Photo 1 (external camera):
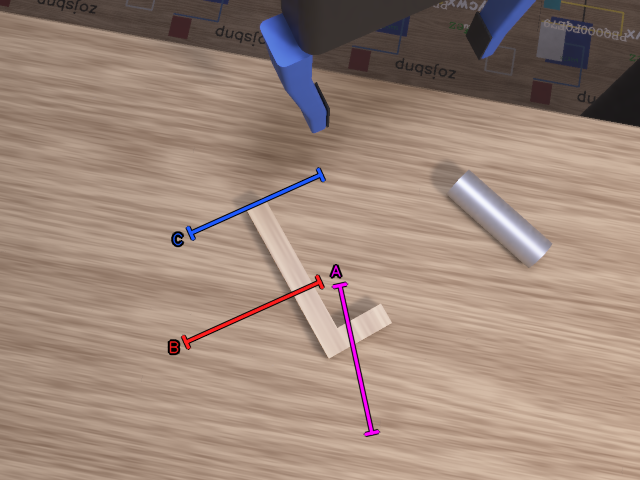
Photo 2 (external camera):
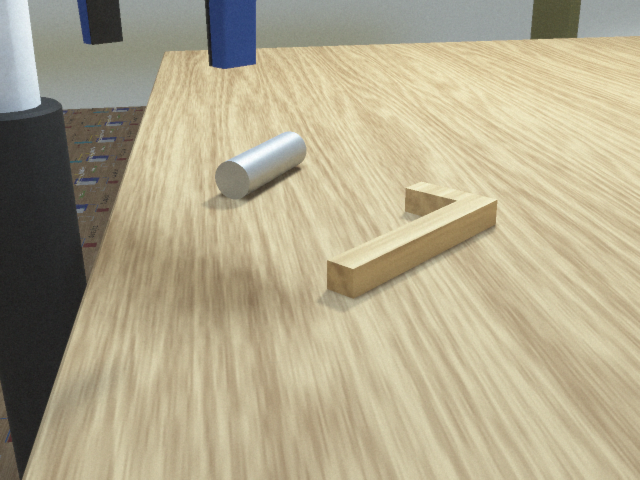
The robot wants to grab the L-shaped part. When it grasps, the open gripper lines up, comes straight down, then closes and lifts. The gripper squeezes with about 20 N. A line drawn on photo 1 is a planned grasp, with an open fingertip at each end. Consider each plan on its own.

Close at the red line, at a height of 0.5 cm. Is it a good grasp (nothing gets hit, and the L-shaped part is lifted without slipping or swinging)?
Yes.

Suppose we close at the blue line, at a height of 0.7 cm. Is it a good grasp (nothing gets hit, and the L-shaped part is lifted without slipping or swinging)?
Yes
